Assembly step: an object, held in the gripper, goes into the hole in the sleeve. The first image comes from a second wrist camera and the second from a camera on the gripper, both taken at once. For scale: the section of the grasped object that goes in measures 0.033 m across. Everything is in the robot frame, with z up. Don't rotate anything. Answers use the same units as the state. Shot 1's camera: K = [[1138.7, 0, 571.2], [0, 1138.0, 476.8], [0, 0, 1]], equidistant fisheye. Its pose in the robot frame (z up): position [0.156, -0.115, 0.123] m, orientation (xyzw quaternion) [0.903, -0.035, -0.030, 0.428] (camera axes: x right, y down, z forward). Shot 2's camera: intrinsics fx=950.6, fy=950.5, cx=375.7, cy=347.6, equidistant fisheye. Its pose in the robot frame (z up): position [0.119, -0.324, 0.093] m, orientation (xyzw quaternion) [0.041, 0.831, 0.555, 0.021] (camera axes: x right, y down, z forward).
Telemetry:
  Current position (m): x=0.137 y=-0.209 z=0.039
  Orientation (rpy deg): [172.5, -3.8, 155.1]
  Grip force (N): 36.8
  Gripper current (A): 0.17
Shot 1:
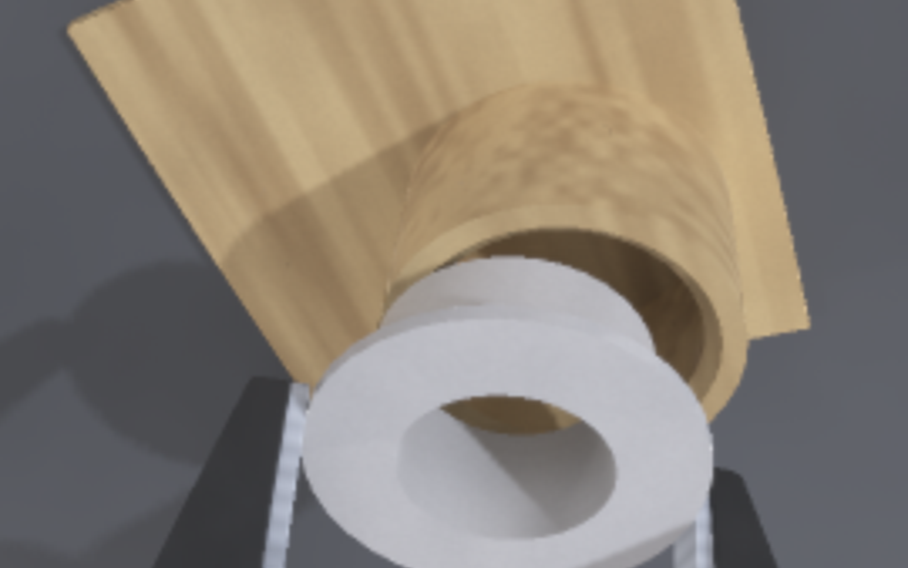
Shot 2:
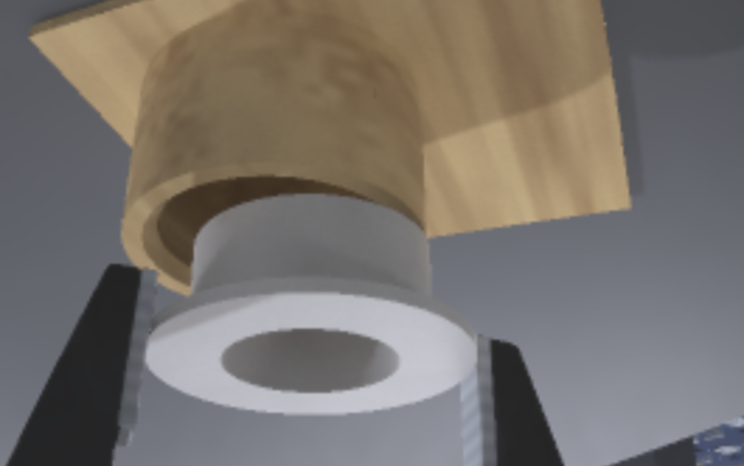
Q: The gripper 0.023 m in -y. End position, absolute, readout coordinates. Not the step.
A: x=0.137 y=-0.232 z=0.039

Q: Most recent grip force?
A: 36.8 N

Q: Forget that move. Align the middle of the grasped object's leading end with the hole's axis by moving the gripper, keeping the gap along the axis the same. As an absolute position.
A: x=0.143 y=-0.209 z=0.039
